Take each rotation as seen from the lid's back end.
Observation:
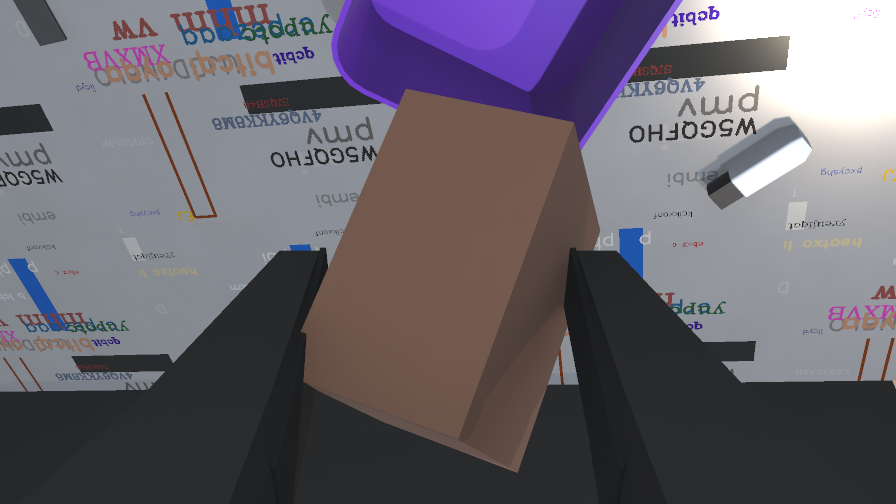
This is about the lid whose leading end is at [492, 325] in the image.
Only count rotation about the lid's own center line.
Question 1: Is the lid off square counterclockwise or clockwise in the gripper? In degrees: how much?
Clockwise, 22 degrees
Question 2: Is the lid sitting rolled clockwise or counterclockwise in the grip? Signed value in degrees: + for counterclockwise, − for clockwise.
-22
